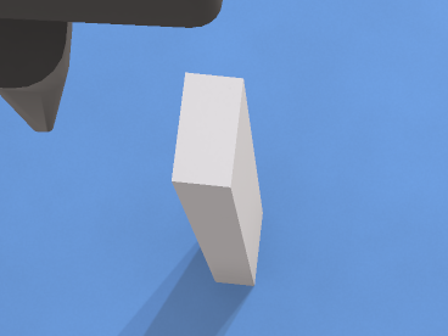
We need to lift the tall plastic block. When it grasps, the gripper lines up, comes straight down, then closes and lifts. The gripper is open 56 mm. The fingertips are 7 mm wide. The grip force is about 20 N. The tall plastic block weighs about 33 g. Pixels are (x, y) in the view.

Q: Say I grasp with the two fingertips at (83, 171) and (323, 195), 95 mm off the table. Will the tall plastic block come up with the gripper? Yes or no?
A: Yes
